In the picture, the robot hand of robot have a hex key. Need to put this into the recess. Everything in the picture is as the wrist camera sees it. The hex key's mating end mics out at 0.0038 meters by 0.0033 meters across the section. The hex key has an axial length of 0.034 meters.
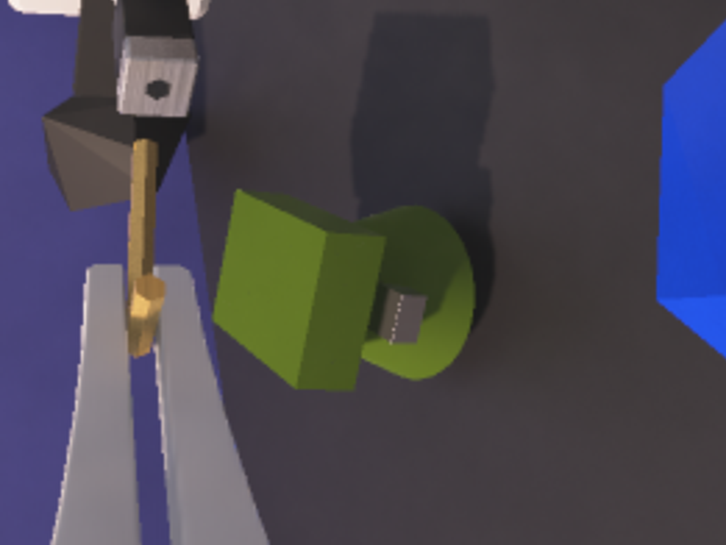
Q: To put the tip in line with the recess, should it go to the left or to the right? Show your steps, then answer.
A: Tip at [144, 145], recess at [158, 89]
Gap along the axis ≈ 12.0 mm
Pushed straight in, it lands at [139, 93]
Its miss has a component of 19.1 px to the left
Scale that way ≈ 6.36 px/mm
Offset = 19.1 / 6.36 = 3.0 mm
=> right
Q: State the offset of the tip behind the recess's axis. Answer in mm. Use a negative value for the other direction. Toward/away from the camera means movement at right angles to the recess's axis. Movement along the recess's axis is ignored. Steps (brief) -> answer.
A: Tip at [144, 145], recess at [158, 89]
Gap along the axis ≈ 12.0 mm
Pushed straight in, it lands at [139, 93]
Its miss has a component of 1.9 px away from the viewer
Scale that way ≈ 4.77 px/mm
Offset = 1.9 / 4.77 = 0.4 mm
=> +0.4
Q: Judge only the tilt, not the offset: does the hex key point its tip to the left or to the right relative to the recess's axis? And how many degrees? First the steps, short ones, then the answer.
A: Tip at [144, 145]
30 mm back along its center line: [138, 321]
If it were straight, that would be at [162, 314]
The difference has a component of 24.8 px to the left
At about 8.05 px/mm, that's 24.8 / 8.05 = 3.1 mm
Its rear end leans asin(3.1 / 30) = 6° that way, so its tip points to the right
=> right, 6°
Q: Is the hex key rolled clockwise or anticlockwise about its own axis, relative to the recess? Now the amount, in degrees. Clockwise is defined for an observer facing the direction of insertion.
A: Hard to tell from this view: probably between 20° clockwise and 15° anticlockwise. A closer look or another angle would help.
